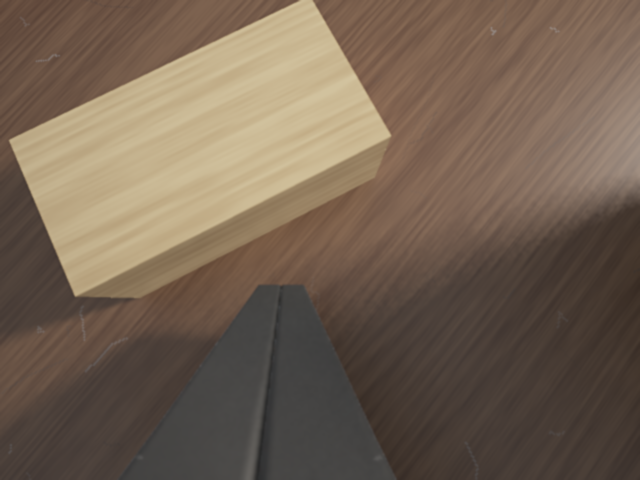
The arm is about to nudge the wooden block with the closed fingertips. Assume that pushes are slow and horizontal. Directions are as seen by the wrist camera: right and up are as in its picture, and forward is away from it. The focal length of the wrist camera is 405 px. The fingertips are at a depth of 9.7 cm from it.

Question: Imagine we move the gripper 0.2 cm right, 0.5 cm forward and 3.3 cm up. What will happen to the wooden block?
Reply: It slides, and turns counterclockwise by about 20° (seen from above).

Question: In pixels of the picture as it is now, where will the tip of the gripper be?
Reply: [291, 165]

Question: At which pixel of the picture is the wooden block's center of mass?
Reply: [216, 161]

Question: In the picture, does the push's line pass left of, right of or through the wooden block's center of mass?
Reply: Right of it
